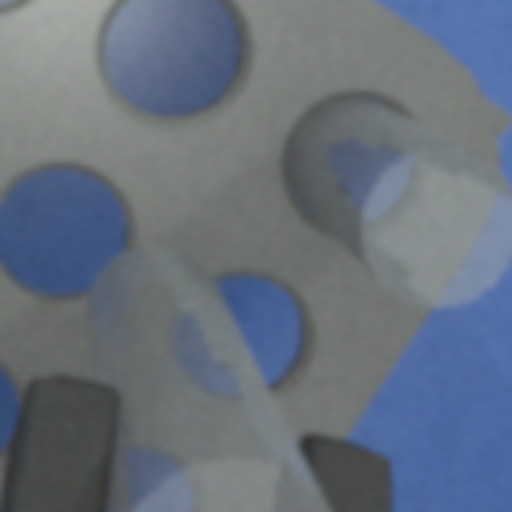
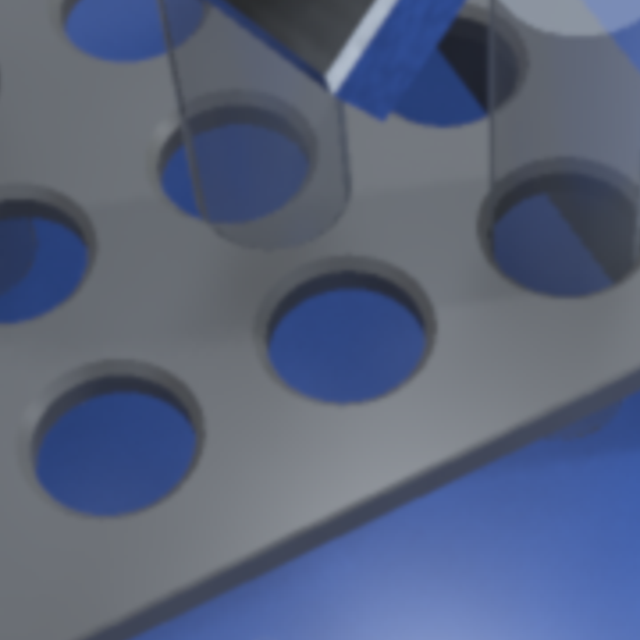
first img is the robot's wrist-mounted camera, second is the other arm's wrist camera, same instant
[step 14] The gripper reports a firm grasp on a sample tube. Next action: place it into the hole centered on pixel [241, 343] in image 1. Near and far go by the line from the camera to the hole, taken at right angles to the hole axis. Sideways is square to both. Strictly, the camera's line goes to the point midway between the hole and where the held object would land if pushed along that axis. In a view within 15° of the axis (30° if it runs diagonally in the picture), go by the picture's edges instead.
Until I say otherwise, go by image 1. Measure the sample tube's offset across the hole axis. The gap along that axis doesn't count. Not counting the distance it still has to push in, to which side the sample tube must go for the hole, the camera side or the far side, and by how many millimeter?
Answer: To the far side, 10.8 mm.
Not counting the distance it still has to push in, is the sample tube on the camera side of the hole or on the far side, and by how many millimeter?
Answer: On the camera side, 10.8 mm.
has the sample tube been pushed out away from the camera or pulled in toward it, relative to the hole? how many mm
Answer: pulled in toward the camera, 10.8 mm
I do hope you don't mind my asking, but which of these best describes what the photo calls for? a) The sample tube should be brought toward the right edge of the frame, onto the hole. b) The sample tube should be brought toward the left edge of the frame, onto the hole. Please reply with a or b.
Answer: a
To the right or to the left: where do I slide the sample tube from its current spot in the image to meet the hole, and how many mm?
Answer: To the right, 8.7 mm
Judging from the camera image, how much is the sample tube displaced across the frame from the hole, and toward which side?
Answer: 8.7 mm toward the left
